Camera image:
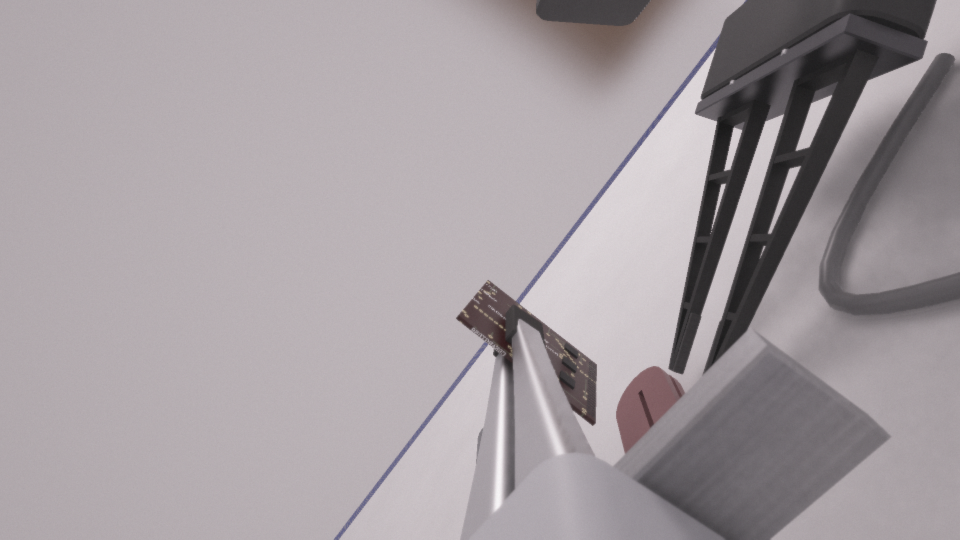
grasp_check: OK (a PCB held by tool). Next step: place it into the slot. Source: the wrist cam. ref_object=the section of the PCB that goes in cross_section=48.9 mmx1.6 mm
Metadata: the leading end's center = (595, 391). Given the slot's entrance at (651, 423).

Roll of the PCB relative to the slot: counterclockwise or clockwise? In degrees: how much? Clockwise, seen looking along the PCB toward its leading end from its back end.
1° clockwise

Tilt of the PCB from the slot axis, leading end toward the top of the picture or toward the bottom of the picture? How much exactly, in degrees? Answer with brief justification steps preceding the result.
Leading end at (595, 391)
50 mm back along its center line: (485, 306)
If it were straight, that would be at (483, 311)
The difference has a component of 5.8 px toward the top of the picture
At about 2.81 px/mm, that's 5.8 / 2.81 = 2.1 mm
Its back end leans asin(2.1 / 50) = 2° that way, so its leading end points toward the bottom of the picture
=> 2° down

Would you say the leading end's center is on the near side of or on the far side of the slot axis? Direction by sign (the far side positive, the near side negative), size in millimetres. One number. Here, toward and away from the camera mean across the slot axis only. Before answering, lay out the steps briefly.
Leading end at (595, 391), slot at (651, 423)
Gap along the axis ≈ 26.5 mm
Pushed straight in, it lands at (653, 433)
Its miss has a component of 6.8 px to the near side
Scale that way ≈ 1.35 px/mm
Offset = 6.8 / 1.35 = 5.0 mm
=> -5.0

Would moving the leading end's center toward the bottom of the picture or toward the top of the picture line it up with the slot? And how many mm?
2.4 mm up

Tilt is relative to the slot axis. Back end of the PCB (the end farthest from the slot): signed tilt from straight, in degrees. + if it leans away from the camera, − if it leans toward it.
6°

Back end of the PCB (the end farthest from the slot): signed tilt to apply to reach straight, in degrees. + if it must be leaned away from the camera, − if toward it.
-6°

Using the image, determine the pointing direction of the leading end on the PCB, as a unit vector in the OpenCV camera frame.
[0.79, 0.61, -0.03]

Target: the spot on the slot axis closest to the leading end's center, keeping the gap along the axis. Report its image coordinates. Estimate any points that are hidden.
(595, 383)

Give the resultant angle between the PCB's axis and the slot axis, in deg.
7
